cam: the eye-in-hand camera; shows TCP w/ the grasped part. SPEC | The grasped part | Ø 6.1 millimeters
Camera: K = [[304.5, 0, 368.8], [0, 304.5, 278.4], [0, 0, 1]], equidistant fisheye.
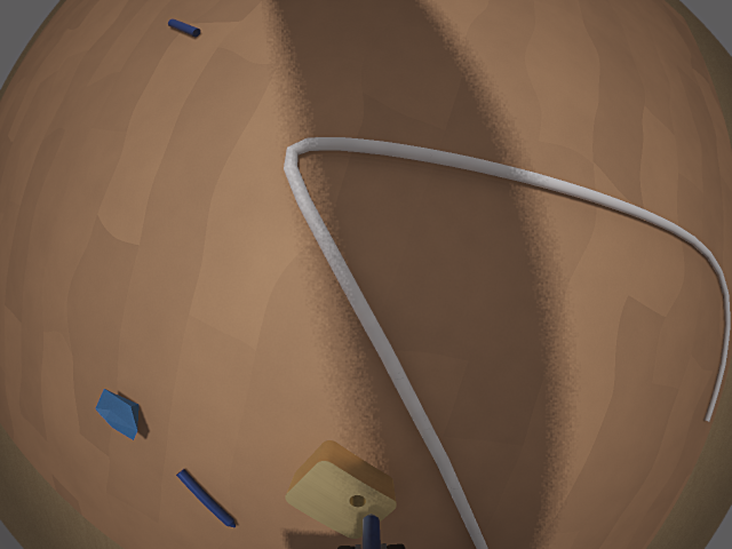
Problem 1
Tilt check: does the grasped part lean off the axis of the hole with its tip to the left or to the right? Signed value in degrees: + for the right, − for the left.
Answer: 0
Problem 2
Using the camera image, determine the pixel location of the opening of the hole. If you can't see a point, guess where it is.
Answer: [357, 501]
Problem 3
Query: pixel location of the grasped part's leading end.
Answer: [370, 514]
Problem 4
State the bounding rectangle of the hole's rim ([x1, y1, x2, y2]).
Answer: [349, 495, 366, 507]
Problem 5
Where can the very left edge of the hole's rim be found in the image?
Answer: [349, 500]
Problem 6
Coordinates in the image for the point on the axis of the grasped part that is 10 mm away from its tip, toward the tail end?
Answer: [371, 531]
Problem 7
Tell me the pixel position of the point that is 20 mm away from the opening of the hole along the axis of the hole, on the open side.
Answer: [355, 534]
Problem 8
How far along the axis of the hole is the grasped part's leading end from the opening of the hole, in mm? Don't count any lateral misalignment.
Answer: 7.8 mm
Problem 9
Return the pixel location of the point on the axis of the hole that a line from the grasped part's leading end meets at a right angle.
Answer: [357, 513]
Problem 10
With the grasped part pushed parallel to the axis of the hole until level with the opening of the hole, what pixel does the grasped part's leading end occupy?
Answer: [370, 502]
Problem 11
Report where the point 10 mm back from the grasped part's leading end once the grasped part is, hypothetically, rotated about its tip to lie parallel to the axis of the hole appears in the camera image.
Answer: [371, 531]
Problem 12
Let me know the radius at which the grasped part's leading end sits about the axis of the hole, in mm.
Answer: 5.2
